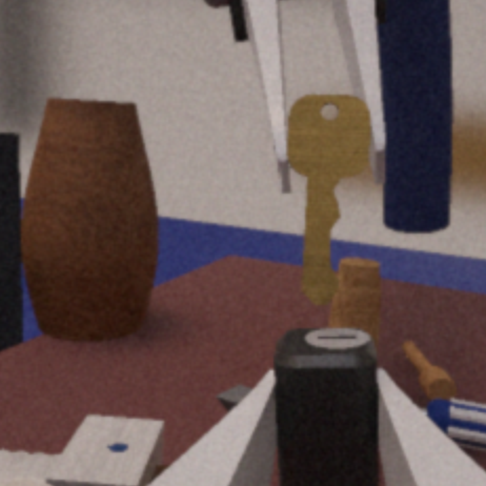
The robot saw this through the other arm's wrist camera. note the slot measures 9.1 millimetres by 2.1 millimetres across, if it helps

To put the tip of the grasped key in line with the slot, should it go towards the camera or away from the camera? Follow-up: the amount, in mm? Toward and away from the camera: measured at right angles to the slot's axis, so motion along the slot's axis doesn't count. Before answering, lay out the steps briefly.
Tip at (320, 304), slot at (337, 337)
Gap along the axis ≈ 8.6 mm
Pushed straight in, it lands at (321, 339)
Its miss has a component of 2.0 px towards the camera
Scale that way ≈ 1.36 px/mm
Offset = 2.0 / 1.36 = 1.5 mm
=> away, 1.5 mm
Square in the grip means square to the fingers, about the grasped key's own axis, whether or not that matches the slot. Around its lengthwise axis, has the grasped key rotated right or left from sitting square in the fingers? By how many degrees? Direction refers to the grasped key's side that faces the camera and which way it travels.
right, 1 degree
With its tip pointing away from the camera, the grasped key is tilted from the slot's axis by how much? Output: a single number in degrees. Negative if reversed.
-8
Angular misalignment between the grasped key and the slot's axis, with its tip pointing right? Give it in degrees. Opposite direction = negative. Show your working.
Tip at (320, 304)
30 mm back along its center line: (326, 173)
If it were straight, that would be at (316, 173)
The difference has a component of 10.4 px right
At about 4.47 px/mm, that's 10.4 / 4.47 = 2.3 mm
Its back end leans asin(2.3 / 30) = 4° that way, so its tip points left
=> -4
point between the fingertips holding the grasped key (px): (332, 172)
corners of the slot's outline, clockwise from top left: (317, 336), (356, 336), (357, 338), (317, 339)
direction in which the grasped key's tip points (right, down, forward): [-0.04, 1.00, 0.05]
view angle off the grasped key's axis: 82 degrees
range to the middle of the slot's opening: 15.3 cm
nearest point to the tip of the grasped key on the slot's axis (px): (336, 302)
